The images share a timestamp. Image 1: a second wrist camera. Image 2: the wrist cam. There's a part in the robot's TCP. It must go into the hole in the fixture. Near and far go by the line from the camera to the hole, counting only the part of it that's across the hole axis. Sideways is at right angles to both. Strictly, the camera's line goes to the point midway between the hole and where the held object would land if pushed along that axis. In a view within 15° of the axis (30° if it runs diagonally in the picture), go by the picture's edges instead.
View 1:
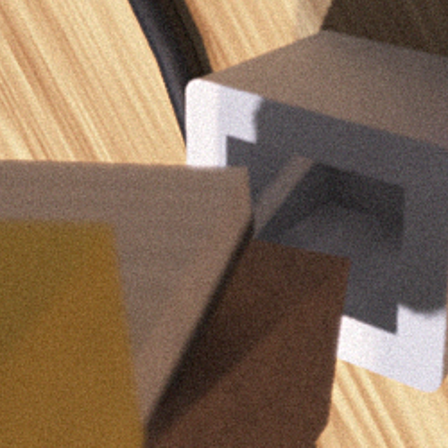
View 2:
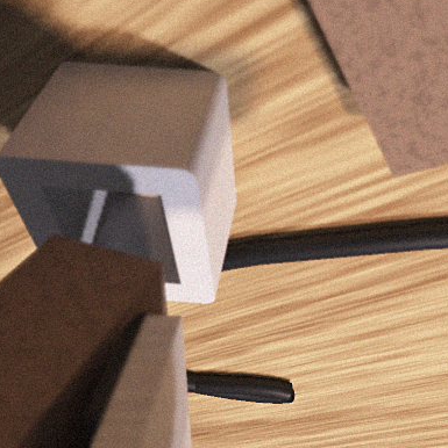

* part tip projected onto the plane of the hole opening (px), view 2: (140, 242)
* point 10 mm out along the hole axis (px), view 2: (97, 289)
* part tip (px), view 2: (118, 304)
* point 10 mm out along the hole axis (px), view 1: (252, 275)
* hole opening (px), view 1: (309, 233)
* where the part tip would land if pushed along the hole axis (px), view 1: (306, 262)
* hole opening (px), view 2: (117, 239)
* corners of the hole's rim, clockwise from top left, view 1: (225, 133), (405, 187), (397, 336), (227, 272)
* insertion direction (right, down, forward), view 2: [0.08, -0.70, 0.71]
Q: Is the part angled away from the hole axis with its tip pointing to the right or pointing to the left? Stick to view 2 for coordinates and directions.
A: right
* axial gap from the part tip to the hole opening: 12 mm
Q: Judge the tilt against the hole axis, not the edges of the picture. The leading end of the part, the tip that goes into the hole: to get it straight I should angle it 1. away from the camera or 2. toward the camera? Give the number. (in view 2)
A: 2
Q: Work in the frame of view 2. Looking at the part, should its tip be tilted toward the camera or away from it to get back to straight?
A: toward
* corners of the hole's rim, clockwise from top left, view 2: (40, 185), (161, 195), (181, 284), (81, 276)
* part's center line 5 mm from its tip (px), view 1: (211, 337)
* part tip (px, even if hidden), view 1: (235, 317)
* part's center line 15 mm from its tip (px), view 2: (54, 381)
